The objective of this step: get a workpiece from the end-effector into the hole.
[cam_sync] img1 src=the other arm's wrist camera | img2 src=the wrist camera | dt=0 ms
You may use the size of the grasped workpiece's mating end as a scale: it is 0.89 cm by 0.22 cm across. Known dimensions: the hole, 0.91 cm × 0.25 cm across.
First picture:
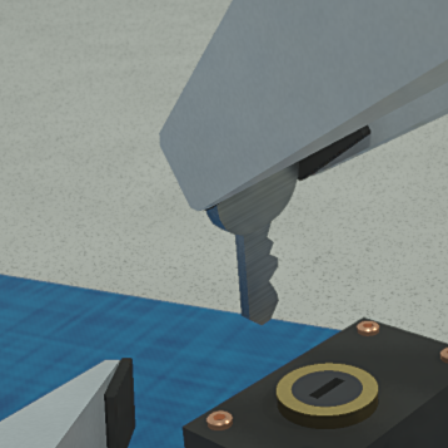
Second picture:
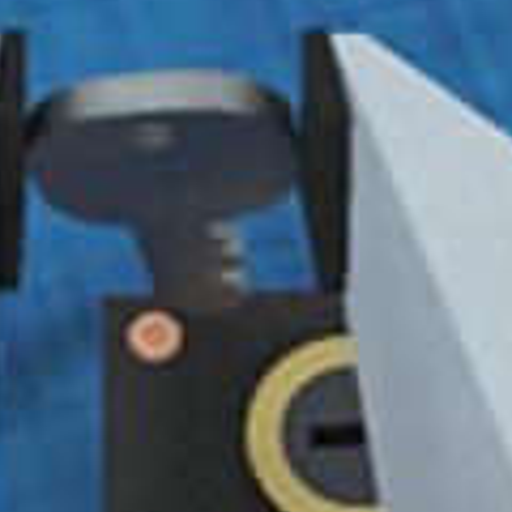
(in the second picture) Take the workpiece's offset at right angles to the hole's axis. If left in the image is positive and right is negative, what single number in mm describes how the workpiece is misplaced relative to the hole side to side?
+13.4 mm
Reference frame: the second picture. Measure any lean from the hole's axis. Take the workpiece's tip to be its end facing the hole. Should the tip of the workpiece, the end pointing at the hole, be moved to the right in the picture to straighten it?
No
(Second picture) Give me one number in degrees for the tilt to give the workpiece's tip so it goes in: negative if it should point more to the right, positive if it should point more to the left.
+5°
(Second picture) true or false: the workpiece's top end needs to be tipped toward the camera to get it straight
false
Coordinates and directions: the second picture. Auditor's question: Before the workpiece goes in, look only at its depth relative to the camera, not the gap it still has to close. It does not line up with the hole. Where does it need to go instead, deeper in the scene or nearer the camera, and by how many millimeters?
Nearer the camera, 3.9 mm
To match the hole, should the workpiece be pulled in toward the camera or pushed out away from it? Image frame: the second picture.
Pulled in
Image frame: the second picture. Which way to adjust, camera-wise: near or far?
Near.
